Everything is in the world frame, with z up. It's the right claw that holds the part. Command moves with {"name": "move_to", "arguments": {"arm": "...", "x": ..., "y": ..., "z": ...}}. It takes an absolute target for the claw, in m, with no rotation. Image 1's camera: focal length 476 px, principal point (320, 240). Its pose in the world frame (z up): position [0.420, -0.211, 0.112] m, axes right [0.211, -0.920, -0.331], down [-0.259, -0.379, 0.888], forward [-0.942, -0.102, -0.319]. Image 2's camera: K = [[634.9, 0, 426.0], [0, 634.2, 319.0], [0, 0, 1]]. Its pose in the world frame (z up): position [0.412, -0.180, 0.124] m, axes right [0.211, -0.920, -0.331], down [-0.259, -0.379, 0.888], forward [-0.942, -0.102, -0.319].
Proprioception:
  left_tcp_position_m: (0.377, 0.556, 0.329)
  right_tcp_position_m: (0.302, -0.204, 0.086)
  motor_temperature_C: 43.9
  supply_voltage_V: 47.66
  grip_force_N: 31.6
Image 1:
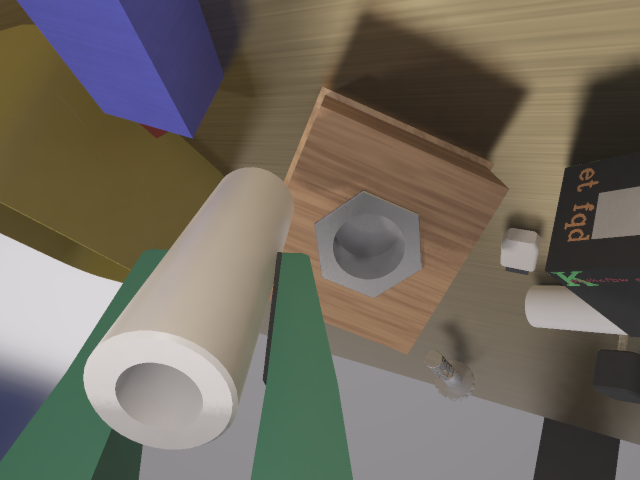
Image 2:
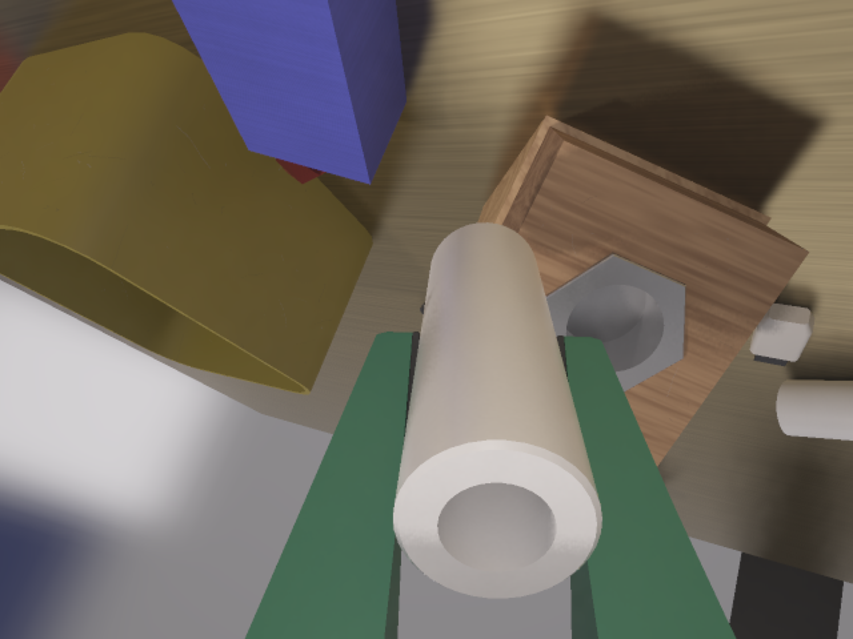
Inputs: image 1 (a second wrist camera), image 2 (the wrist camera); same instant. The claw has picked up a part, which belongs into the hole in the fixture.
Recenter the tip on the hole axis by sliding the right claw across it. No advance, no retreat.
{"name": "move_to", "arguments": {"arm": "right", "x": 0.298, "y": -0.247, "z": 0.091}}
